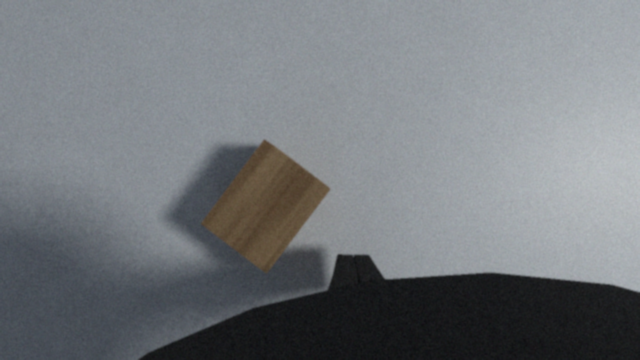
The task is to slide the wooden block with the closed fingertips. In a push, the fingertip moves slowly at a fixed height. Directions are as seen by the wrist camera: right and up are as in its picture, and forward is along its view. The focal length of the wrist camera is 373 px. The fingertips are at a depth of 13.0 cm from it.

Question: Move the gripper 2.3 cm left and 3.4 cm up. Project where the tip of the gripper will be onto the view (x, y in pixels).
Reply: (286, 180)

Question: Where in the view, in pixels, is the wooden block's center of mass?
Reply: (270, 204)

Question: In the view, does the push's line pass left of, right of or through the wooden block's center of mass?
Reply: Right of it

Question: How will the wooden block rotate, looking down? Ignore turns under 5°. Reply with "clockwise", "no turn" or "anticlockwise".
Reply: anticlockwise

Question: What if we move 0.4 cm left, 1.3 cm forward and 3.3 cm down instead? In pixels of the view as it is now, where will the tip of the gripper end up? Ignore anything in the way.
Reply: (339, 353)
